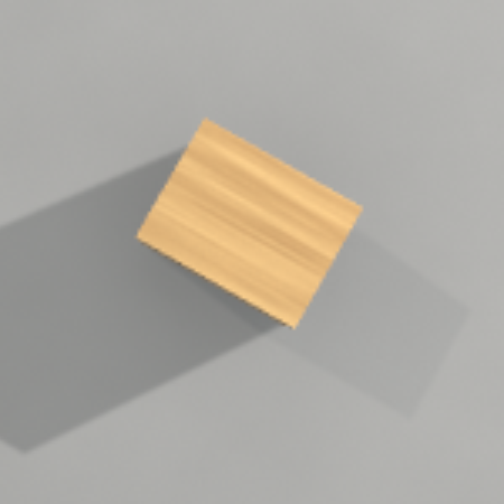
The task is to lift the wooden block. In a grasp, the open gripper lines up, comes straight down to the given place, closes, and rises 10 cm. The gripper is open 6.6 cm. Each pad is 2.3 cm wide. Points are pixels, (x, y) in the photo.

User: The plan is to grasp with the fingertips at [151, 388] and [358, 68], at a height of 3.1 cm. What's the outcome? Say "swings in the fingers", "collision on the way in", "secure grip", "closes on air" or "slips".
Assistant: closes on air
